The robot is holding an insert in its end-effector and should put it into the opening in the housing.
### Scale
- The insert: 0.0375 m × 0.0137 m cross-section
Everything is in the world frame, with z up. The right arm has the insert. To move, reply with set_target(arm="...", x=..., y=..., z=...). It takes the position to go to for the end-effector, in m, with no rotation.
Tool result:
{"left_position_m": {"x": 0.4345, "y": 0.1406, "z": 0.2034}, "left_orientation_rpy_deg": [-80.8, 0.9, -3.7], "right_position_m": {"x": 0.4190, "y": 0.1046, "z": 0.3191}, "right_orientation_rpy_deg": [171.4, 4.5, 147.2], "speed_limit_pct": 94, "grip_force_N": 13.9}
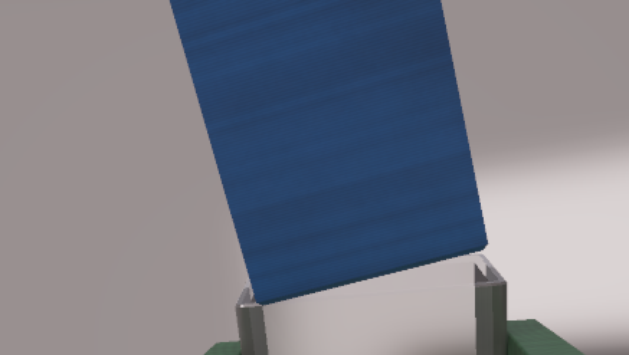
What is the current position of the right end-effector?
{"x": 0.4190, "y": 0.1046, "z": 0.3191}

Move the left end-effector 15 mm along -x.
set_target(arm="left", x=0.4195, y=0.1406, z=0.2034)
